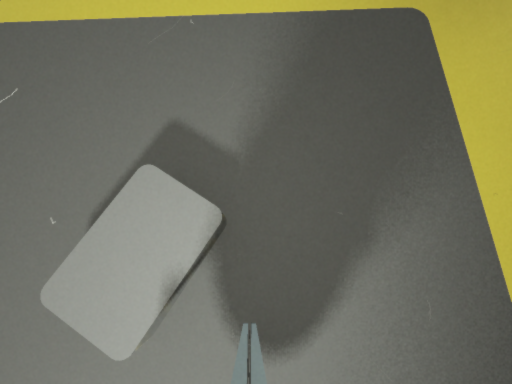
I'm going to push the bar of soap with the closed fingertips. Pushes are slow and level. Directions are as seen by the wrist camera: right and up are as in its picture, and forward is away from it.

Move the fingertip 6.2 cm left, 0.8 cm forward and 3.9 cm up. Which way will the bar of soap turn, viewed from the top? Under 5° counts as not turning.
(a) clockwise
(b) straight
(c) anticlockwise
b
